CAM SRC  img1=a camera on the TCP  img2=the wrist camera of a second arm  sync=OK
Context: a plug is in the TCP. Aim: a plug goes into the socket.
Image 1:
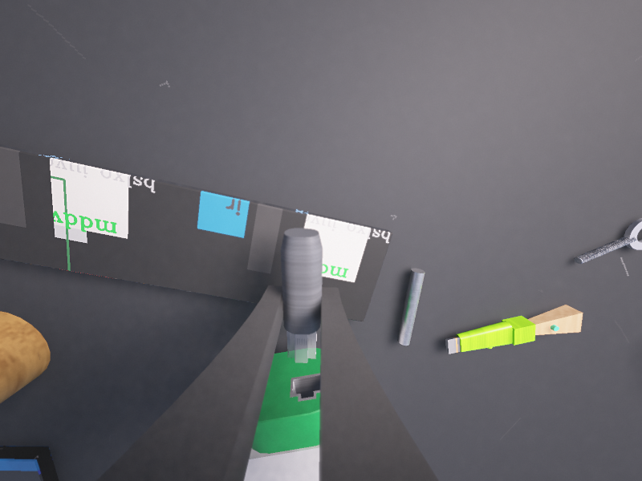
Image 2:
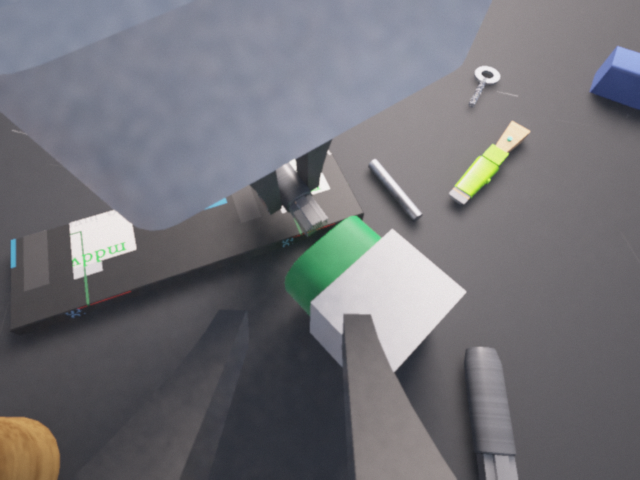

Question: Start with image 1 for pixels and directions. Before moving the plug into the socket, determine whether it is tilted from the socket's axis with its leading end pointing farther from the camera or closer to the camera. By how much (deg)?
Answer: 6° farther

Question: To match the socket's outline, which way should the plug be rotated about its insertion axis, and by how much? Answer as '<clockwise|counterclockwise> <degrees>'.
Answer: counterclockwise 5

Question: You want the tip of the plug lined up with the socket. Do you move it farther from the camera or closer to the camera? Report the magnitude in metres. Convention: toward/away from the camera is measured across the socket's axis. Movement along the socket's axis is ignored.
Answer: 0.0056 m closer

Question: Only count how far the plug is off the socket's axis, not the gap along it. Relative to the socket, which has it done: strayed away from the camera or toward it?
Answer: away

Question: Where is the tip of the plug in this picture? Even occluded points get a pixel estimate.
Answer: (302, 352)

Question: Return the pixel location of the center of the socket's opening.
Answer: (306, 384)

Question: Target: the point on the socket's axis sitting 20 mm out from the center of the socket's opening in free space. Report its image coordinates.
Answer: (298, 345)

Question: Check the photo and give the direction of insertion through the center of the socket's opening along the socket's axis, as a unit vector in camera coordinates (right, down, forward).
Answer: [0.15, 0.95, 0.27]

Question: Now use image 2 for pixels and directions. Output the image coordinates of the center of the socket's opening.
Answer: (335, 238)

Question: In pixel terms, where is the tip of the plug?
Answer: (317, 227)

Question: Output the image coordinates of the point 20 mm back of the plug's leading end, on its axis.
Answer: (294, 195)

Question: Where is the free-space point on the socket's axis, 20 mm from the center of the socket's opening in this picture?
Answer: (304, 209)

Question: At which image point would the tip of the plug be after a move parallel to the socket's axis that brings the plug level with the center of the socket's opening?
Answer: (335, 244)

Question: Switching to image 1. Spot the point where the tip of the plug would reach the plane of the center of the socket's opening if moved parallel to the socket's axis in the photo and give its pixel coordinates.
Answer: (306, 372)
